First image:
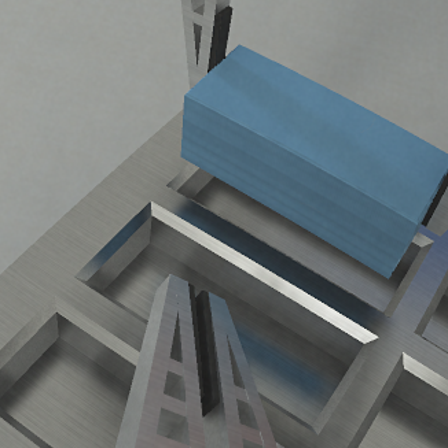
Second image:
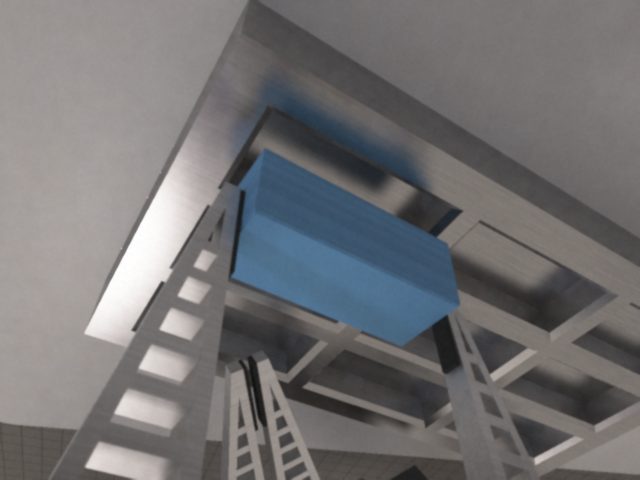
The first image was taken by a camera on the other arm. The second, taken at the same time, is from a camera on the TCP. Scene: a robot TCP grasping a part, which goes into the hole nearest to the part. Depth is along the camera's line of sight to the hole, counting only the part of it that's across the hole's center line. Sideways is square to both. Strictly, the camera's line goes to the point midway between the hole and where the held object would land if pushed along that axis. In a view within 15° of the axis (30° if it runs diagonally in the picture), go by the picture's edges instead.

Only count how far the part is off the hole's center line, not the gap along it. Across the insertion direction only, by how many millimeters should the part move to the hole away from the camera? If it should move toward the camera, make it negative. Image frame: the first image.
+1.0 mm
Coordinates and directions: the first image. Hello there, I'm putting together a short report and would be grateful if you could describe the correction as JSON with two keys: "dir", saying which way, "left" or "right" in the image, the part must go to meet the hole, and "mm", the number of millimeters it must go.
{"dir": "right", "mm": 1.6}
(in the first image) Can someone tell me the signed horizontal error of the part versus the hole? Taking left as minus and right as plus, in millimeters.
-1.6 mm
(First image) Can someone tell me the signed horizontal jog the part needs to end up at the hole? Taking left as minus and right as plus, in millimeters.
+1.6 mm
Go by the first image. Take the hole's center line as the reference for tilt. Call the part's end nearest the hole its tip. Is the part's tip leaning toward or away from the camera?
It's leaning away from the camera.
